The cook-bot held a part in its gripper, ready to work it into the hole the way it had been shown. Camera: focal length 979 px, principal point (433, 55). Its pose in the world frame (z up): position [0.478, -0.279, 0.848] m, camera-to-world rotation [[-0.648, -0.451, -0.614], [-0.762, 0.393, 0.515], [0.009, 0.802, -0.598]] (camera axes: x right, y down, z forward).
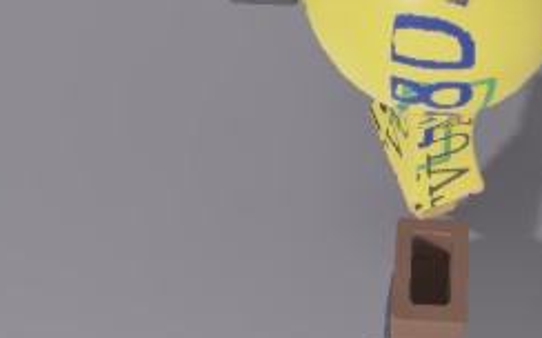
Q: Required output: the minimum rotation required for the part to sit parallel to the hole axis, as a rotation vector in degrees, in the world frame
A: [0, 0, -1]
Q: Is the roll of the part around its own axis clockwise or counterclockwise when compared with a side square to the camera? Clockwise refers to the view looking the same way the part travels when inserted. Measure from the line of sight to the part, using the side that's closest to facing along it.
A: Counterclockwise
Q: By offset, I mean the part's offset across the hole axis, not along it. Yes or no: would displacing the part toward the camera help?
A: Yes
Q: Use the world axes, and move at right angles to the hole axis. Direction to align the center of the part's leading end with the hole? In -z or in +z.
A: +z
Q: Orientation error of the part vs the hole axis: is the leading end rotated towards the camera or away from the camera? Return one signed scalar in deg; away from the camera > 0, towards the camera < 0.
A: 0
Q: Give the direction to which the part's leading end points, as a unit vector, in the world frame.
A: [-0.74, 0.67, 0.01]
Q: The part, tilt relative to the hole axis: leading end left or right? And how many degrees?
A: 1° right
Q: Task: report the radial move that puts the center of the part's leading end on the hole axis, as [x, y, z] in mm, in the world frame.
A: [-1.5, -1.6, 5.4]
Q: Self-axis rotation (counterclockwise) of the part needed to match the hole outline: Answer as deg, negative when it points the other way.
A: -23
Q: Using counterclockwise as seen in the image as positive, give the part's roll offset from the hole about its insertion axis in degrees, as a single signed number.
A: 23
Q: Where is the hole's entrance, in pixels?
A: (431, 268)
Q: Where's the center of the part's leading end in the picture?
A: (424, 182)
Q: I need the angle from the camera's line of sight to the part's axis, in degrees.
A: 30
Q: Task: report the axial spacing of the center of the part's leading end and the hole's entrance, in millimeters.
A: 22.6
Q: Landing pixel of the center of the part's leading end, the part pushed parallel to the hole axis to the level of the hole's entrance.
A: (419, 241)
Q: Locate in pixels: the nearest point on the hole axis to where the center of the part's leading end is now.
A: (437, 210)
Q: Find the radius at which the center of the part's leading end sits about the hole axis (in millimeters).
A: 5.8
